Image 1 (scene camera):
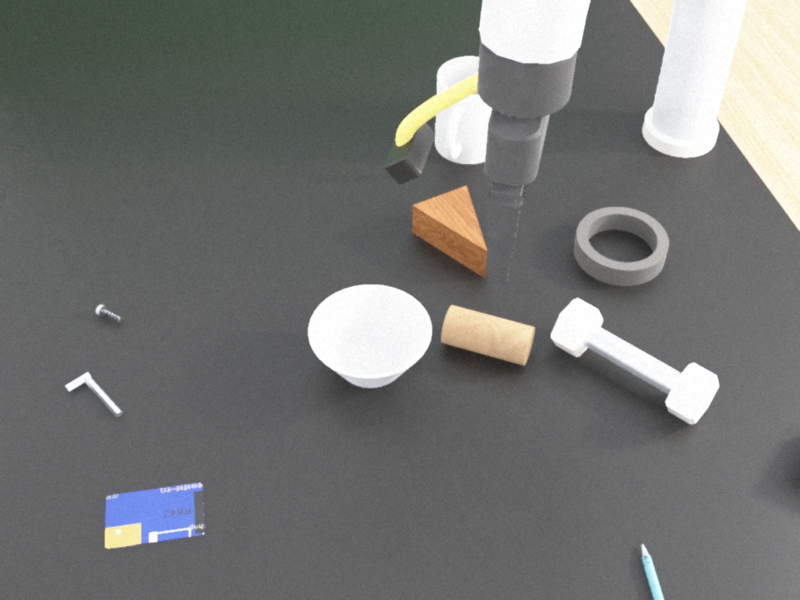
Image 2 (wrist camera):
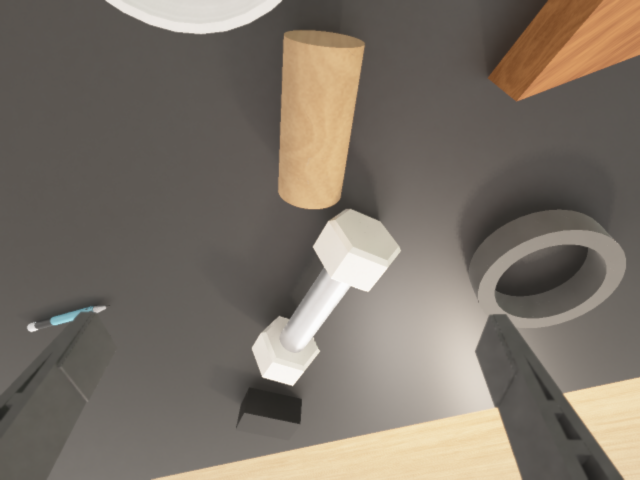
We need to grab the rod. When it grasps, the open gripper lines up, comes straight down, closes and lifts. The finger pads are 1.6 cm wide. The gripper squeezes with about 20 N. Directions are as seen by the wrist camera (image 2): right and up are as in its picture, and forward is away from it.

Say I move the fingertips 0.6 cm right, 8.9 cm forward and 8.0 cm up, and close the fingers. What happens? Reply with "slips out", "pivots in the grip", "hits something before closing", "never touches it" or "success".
slips out

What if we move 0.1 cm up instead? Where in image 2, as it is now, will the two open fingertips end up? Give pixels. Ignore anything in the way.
(108, 326) and (481, 329)

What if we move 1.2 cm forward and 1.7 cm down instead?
(130, 375) and (463, 379)

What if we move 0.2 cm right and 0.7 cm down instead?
(113, 354) and (487, 358)

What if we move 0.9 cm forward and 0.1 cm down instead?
(123, 328) and (468, 331)

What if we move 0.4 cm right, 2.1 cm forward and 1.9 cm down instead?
(155, 372) and (467, 375)

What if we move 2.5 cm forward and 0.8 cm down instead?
(148, 335) and (449, 338)
